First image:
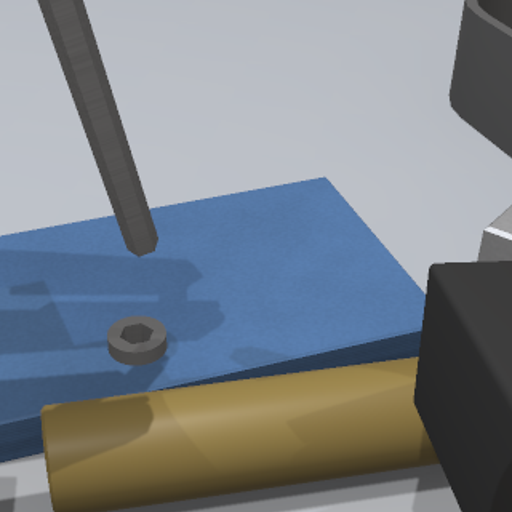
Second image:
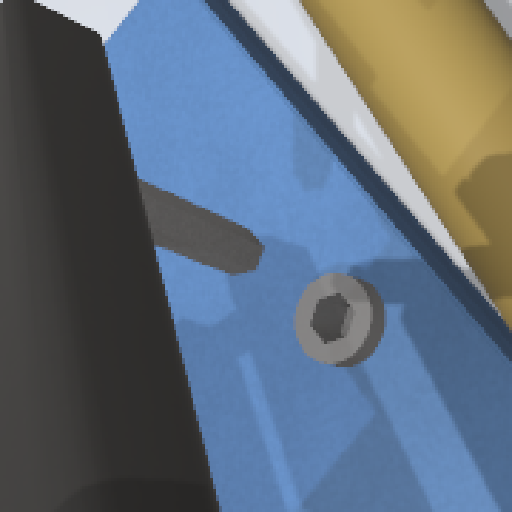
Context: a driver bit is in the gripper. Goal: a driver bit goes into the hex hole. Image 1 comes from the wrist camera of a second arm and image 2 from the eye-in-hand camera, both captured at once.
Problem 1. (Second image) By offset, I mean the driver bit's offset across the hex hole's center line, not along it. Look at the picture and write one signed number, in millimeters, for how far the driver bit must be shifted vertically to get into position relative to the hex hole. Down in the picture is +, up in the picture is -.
+3.9 mm
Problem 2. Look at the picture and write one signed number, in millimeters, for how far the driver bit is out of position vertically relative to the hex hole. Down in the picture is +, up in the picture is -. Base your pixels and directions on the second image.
-3.9 mm
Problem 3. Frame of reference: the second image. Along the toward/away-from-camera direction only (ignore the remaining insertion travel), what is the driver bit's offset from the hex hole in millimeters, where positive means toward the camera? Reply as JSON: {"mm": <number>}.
{"mm": 1.0}
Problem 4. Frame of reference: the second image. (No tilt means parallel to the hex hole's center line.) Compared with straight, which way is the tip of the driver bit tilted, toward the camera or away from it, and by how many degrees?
Away from the camera, 17°
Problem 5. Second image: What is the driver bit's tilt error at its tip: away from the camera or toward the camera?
The tip is off by 17° away from the camera.
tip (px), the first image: (143, 245)
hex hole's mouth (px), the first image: (136, 333)
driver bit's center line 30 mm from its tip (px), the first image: (85, 75)
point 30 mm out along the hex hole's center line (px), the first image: (123, 164)
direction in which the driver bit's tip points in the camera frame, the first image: [0.18, 0.55, 0.82]
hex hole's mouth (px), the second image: (332, 318)
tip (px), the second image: (242, 252)
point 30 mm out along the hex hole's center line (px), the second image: (151, 270)
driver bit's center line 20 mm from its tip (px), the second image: (165, 220)
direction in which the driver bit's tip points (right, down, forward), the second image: [0.42, 0.19, 0.89]
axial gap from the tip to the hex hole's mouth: 18.7 mm
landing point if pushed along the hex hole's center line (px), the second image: (349, 283)
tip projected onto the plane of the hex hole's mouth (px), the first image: (150, 346)
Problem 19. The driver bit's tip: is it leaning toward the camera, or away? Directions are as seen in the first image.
away
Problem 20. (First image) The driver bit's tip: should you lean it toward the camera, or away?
toward
